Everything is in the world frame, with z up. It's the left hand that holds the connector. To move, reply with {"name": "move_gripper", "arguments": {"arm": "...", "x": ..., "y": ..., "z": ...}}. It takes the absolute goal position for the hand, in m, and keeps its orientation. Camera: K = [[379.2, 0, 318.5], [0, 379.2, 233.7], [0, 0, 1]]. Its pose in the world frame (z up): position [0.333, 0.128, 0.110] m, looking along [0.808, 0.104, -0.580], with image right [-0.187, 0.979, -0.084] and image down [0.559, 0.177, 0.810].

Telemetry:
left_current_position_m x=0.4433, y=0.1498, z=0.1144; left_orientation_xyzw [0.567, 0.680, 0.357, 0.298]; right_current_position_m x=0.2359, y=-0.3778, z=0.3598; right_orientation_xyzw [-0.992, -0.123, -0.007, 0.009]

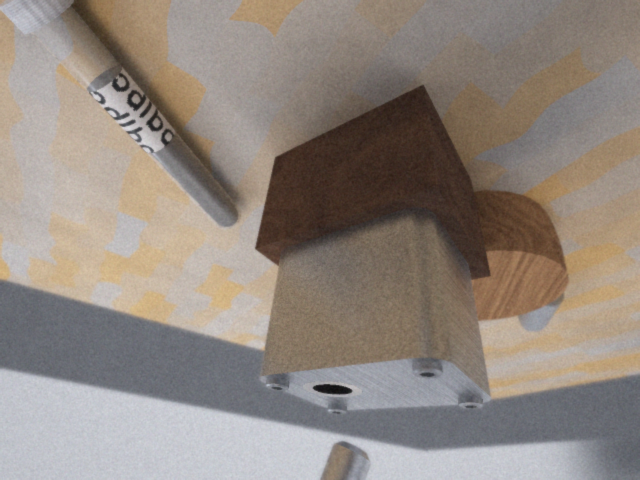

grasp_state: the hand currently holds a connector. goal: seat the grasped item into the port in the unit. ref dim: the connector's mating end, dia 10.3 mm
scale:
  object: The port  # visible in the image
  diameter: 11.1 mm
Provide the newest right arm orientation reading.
[-0.992, -0.123, -0.007, 0.009]
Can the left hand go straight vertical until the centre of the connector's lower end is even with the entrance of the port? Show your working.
Now at x=0.4433, y=0.1498, z=0.1144
Move by x=0.0000, y=0.0000, z=-0.0134
x: 0.4433 + 0.0000 = 0.4433
y: 0.1498 + 0.0000 = 0.1498
z: 0.1144 - 0.0134 = 0.1010
Answer: {"name": "move_gripper", "arguments": {"arm": "left", "x": 0.4433, "y": 0.1498, "z": 0.1010}}
